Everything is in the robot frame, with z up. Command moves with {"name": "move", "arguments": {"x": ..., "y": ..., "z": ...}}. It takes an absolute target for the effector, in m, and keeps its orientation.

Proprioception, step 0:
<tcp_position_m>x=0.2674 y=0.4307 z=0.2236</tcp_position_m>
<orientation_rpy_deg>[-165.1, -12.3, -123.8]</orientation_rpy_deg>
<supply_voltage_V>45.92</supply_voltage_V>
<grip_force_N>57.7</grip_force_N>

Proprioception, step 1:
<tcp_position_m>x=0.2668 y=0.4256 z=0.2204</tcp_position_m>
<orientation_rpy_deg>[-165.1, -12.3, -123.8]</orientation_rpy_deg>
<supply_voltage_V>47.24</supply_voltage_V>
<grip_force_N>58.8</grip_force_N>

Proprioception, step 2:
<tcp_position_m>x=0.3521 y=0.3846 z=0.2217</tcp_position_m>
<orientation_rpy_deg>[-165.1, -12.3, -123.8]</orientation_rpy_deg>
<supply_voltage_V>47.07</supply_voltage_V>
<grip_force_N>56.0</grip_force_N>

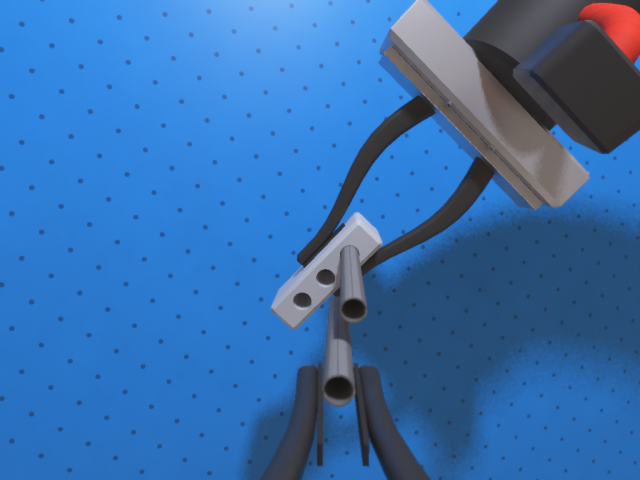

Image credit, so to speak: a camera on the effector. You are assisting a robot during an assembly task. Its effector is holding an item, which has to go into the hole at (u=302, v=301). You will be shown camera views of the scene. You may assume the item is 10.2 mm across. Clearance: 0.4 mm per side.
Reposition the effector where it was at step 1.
{"name": "move", "arguments": {"x": 0.2668, "y": 0.4256, "z": 0.2204}}

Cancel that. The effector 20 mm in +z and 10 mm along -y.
{"name": "move", "arguments": {"x": 0.3521, "y": 0.3746, "z": 0.2417}}
